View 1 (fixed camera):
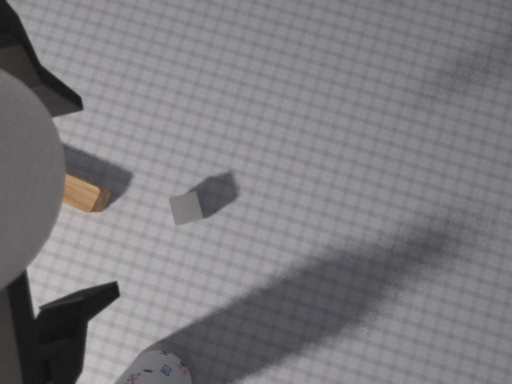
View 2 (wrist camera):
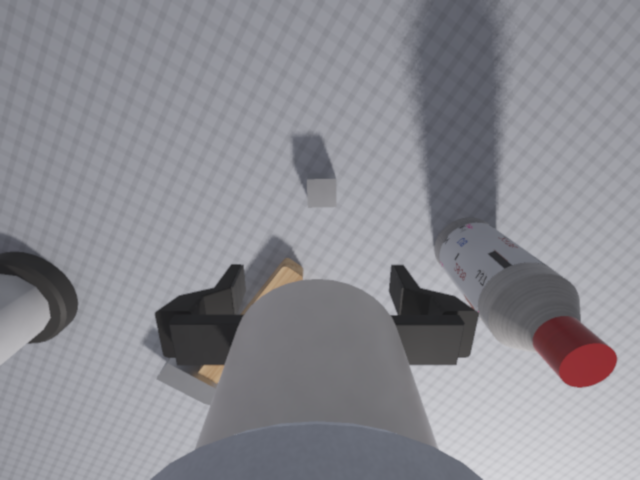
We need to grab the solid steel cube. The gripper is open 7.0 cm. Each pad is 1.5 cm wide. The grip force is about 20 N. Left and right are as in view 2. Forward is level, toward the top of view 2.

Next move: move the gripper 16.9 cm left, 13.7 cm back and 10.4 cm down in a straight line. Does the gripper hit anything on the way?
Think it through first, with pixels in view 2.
Path of the gripper's tip: (317, 277) to (133, 356)
Height above the table: 14.0 cm to 3.6 cm
Nothing is in the way.
Answer: No.
